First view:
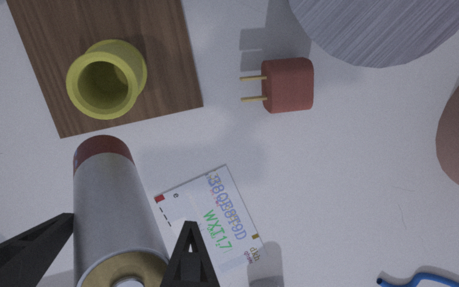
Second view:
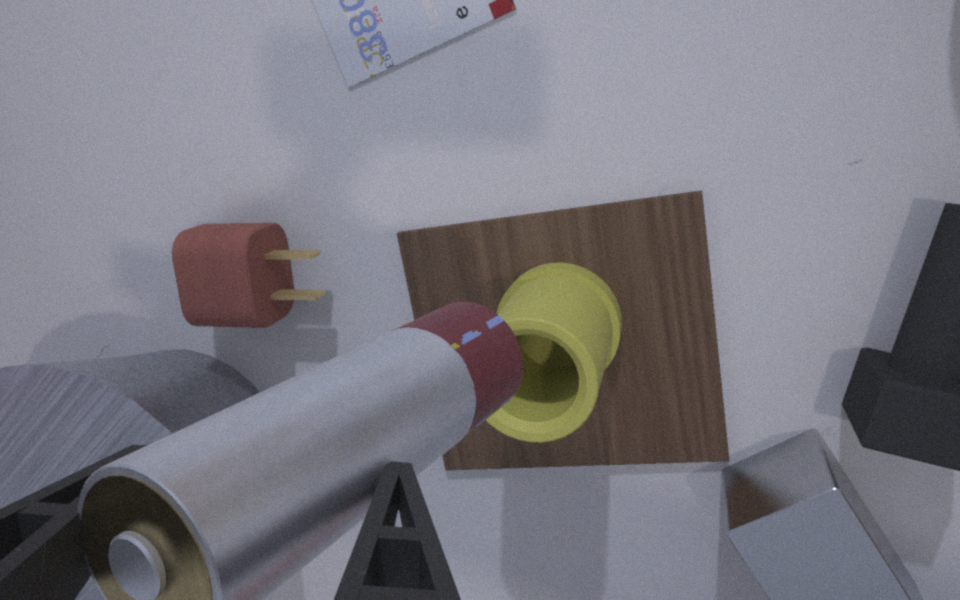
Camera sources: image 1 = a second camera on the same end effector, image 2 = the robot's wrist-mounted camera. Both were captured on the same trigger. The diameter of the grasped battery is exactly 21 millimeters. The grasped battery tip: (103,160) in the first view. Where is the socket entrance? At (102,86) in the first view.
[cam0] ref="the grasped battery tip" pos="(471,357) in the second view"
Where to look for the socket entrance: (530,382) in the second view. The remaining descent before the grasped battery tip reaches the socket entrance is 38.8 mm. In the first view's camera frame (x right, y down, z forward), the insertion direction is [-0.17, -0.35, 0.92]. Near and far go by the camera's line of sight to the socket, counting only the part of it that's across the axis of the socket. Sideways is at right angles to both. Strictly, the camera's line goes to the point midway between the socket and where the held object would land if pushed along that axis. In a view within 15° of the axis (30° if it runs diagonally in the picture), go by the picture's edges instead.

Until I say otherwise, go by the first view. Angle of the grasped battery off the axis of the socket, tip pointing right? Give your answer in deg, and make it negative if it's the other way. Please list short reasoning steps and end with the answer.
Tip at (103,160)
50 mm back along its center line: (117,235)
If it were straight, that would be at (70,237)
The difference has a component of 39.9 px right
At about 3.97 px/mm, that's 39.9 / 3.97 = 10.1 mm
Its tail end leans asin(10.1 / 50) = 12° that way, so its tip points left
Answer: -12

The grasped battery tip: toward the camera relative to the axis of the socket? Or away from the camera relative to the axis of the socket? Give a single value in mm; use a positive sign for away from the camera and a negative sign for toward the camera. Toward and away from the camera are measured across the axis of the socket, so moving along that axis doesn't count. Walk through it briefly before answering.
The first view: tip at (103,160), socket at (102,86)
The second view: tip at (471,357), socket at (530,382)
Let g be the gap along the axis, d the offset away from the first view's camera, and s the offset to the right in the first view
s ≈ 14.8 mm
In the first view it looks 22.0 mm out along the axis: 0.26 g + 0.95 d - 0.16 s = 22.0
In the second view it looks 0.7 mm out along the axis: 0.43 g - 0.88 d - 0.18 s = 0.7
Solving: g = 38.7 mm, d = 15.1 mm
Answer: +15.1
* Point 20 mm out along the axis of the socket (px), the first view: (94,96)
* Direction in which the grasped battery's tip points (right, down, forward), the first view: [-0.38, -0.35, 0.85]
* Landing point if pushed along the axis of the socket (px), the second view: (516,297)
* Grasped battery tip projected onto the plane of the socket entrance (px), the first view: (116,128)
